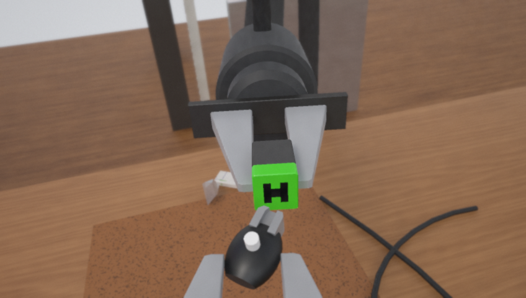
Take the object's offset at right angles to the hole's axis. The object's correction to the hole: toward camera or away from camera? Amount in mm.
Away from camera, 3.7 mm.
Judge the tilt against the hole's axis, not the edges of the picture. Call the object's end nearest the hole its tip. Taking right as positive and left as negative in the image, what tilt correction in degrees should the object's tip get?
-28°
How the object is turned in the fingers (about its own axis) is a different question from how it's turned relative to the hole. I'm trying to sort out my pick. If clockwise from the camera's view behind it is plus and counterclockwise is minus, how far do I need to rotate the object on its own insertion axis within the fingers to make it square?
7°
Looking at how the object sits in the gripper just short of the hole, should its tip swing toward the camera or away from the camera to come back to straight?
Its tip should swing 18° away from the camera.
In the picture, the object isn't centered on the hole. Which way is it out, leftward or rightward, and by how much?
Leftward, 1.5 mm
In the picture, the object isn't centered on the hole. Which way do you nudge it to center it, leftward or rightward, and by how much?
Rightward, 1.5 mm
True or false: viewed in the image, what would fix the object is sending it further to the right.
True
